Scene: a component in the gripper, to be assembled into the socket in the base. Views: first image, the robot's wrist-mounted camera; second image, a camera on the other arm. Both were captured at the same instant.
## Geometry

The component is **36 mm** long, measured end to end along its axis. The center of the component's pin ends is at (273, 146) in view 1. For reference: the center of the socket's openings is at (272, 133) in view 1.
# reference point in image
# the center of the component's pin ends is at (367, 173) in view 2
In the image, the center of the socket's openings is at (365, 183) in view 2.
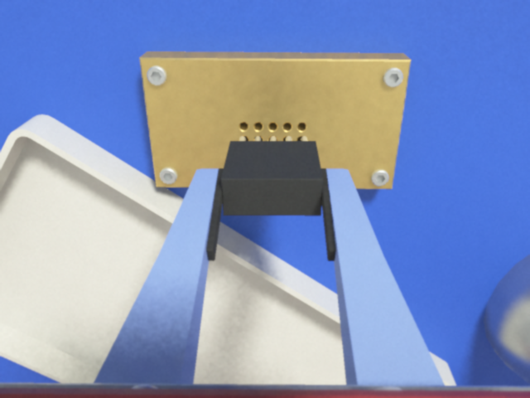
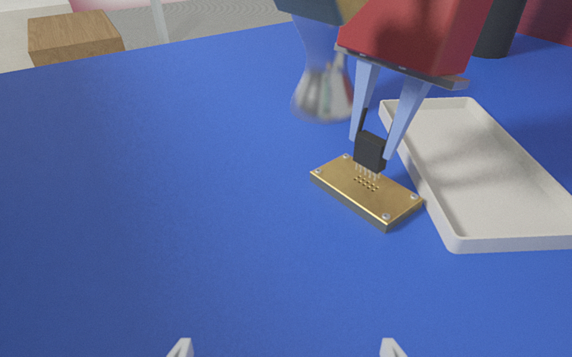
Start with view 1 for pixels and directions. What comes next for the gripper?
It's lined up and straight, so guide it straight in.
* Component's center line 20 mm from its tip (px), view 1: (272, 172)
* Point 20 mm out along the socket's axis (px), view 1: (272, 156)
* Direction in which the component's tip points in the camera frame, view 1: [0.01, -0.48, 0.87]
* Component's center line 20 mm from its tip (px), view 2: (370, 154)
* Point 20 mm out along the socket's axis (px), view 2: (368, 165)
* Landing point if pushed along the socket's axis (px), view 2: (365, 183)
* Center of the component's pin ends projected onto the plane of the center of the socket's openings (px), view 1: (273, 134)
